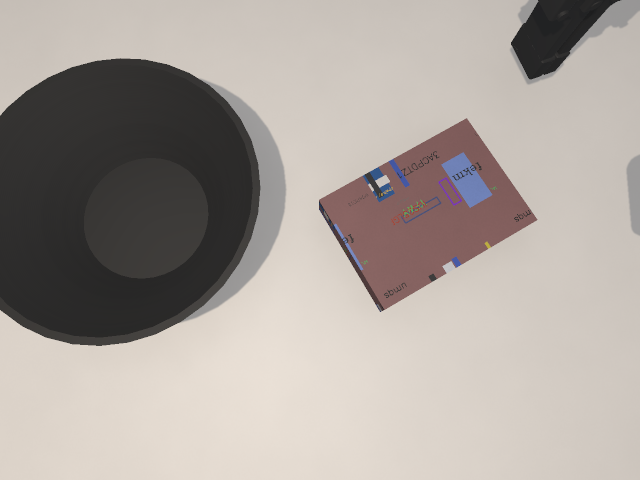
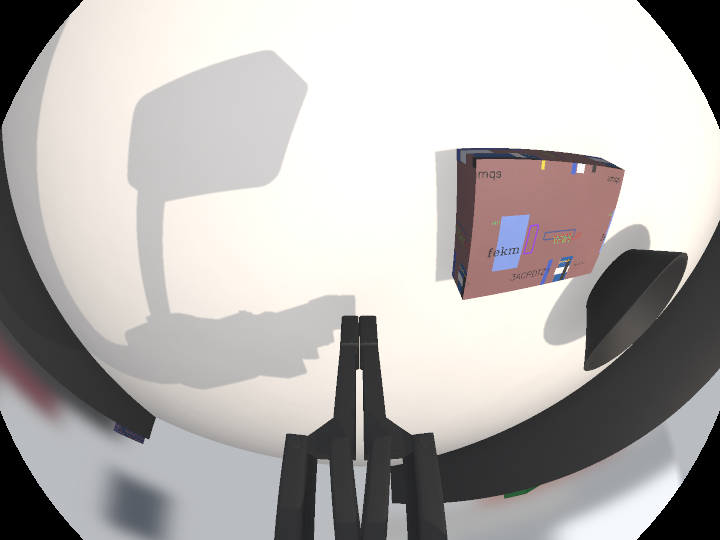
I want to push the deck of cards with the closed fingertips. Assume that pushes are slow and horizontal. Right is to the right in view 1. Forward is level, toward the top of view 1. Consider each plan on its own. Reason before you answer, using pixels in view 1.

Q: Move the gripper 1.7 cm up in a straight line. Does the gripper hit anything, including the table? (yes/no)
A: Path of the gripper's tip: [532, 56] to [547, 37]
Height above the table: 1.8 cm to 3.5 cm
Nothing is in the way.
Answer: no

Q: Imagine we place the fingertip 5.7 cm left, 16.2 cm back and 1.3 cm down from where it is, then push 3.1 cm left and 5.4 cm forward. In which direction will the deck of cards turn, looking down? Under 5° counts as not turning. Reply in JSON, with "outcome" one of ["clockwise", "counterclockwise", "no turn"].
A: Center of mass: [423, 214]
Path: [439, 358] to [375, 254]
Looking along the push, its line passes 3.2 cm left of the center of mass.
Pushing on the left turns it clockwise.
Answer: {"outcome": "clockwise"}

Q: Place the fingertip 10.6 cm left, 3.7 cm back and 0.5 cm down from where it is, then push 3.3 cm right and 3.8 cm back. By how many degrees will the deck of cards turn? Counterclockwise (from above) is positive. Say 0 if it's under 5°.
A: Center of mass: [423, 214]
Path: [341, 123] to [403, 189]
The line of the push goes through the center of mass.
That leaves almost no lever to turn it.
Answer: 0

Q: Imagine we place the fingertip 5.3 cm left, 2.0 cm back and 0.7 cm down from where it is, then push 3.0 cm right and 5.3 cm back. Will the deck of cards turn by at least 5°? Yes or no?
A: Center of mass: [423, 214]
Path: [435, 96] to [497, 187]
Looking along the push, its line passes 4.2 cm left of the center of mass.
Pushing on the left turns it clockwise.
Answer: Yes

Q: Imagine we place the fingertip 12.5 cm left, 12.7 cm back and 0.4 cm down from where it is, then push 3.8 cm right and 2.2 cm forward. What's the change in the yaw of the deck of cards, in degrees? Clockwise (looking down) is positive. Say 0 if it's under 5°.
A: Center of mass: [423, 214]
Path: [305, 288] to [379, 246]
Looking along the push, its line passes 0.4 cm right of the center of mass.
That leaves almost no lever to turn it.
Answer: 0
